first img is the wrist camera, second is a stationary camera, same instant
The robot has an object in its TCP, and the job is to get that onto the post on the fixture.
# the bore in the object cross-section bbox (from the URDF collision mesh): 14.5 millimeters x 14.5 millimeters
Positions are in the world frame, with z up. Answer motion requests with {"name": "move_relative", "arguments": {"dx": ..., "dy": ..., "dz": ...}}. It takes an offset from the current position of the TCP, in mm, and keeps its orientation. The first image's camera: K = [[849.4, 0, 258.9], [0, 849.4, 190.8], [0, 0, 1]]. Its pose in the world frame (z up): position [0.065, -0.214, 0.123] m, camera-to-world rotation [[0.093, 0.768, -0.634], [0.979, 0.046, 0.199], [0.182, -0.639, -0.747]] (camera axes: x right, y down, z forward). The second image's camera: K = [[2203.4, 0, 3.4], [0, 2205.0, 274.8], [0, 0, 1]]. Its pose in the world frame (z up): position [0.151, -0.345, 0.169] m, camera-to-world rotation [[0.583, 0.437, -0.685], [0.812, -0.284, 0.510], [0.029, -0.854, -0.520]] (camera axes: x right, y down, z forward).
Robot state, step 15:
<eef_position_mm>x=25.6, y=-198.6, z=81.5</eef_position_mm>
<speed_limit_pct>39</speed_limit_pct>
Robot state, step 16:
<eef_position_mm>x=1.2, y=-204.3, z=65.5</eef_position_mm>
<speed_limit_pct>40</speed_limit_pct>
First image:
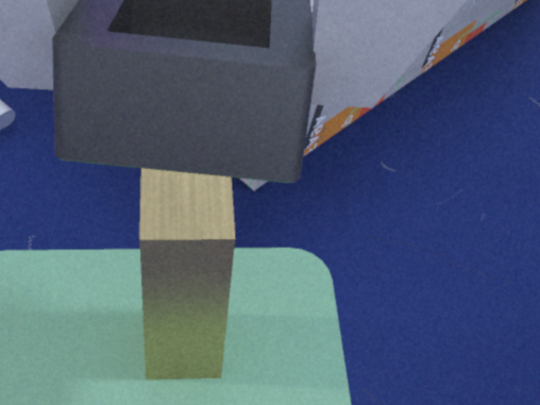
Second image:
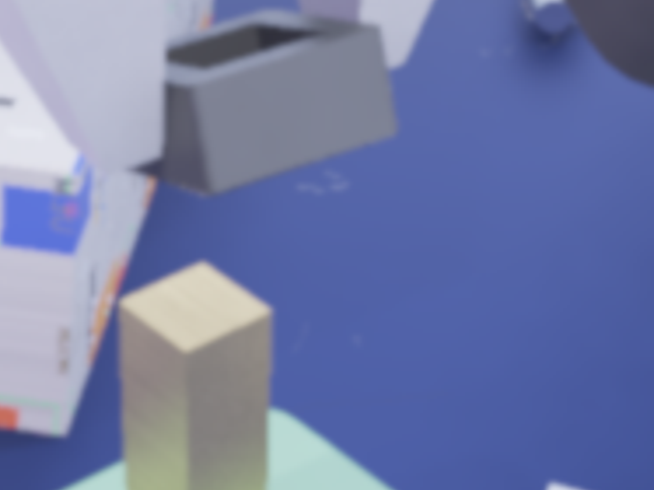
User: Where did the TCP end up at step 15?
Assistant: x=25.6, y=-198.6, z=81.5
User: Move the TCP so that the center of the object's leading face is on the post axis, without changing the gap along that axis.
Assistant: {"name": "move_relative", "arguments": {"dx": -9.9, "dy": 0.6, "dz": 0.0}}
